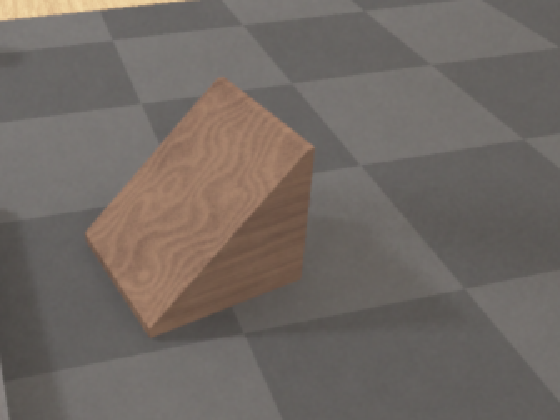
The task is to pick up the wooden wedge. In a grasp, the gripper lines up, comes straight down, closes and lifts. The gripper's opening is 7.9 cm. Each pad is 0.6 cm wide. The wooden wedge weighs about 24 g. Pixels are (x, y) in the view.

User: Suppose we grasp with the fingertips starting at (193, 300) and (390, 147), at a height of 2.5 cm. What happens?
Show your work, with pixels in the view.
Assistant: Way in: clear.
The fingers overlap it by 1.6 cm from their tips.
They meet a corner or a slope.
That's too steep for friction to hold.
Answer: It slips out as the fingers close.
